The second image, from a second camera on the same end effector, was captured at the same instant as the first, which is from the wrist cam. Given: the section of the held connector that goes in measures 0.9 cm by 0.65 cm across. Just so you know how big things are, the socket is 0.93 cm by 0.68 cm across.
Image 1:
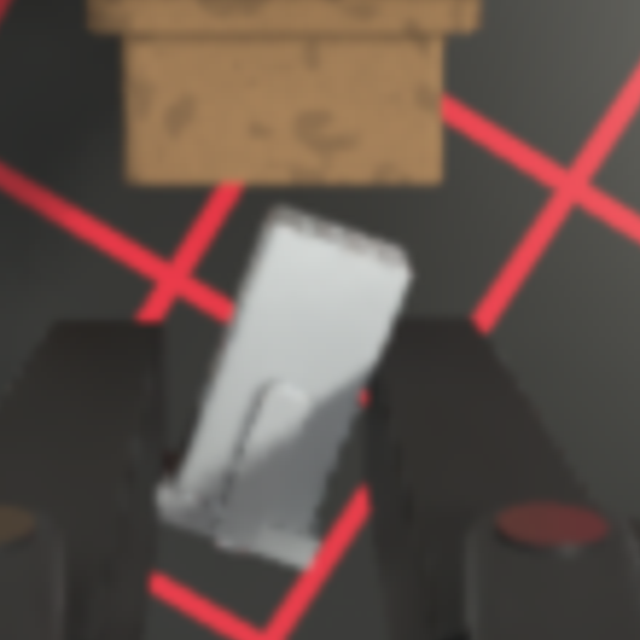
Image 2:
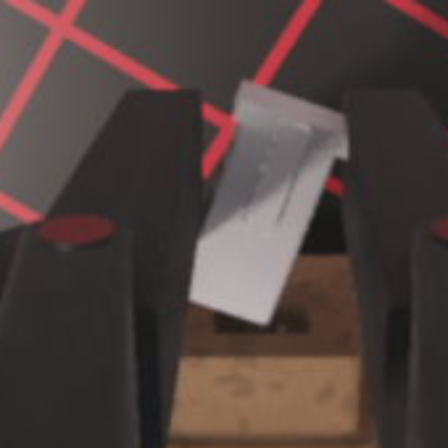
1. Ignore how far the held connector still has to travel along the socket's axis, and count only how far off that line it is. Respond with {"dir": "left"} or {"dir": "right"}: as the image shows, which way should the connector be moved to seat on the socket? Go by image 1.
{"dir": "left"}
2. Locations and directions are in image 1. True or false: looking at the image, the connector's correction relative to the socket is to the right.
False
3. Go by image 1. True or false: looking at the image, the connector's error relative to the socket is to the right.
True
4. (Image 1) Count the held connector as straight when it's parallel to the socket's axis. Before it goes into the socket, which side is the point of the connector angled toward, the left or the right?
It's angled toward the right.
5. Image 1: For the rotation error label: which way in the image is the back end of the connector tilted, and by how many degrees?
Left, 20°
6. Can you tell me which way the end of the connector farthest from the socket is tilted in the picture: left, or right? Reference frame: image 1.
Left
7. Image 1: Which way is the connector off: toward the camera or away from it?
Toward the camera, 3 mm.
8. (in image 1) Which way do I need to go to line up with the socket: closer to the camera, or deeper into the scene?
Deeper into the scene.
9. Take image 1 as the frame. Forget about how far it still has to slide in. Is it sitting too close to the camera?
Yes
